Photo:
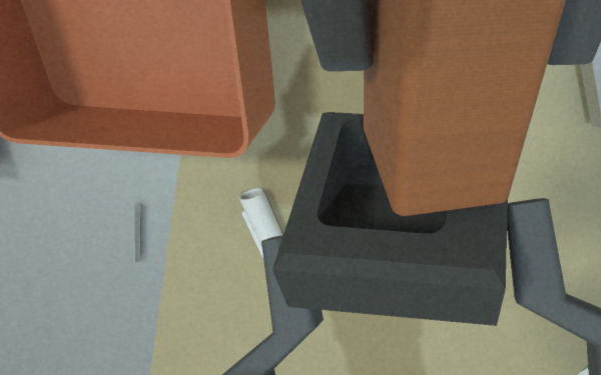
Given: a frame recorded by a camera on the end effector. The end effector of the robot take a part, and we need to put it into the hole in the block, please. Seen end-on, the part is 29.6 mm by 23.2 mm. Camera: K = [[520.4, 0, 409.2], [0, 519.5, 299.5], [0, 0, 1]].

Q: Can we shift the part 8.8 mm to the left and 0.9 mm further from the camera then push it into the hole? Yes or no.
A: No. Tilt the part's tail end 5.4° to the left and 5.1° nearer to the camera, pivoting on its tip. Twist it 21.7° clockwise, as seen from its tail end. Then make that move, and slide it straight in.

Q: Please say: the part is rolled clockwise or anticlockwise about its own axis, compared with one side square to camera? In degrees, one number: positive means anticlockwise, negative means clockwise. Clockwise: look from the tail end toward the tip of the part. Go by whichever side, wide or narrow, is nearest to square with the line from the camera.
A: +21.2

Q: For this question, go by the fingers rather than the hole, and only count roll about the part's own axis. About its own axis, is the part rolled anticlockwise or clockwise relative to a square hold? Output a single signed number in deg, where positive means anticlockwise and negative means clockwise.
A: +15.1

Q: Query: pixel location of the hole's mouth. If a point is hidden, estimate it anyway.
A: (389, 171)

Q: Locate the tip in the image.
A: (432, 163)

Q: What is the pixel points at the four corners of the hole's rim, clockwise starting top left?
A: (343, 117), (456, 124), (444, 235), (313, 224)

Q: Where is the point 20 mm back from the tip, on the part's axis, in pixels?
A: (444, 70)

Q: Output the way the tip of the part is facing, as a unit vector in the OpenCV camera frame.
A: [-0.07, 0.61, 0.79]

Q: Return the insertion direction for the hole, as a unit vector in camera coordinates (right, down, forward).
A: [0.02, 0.54, 0.84]
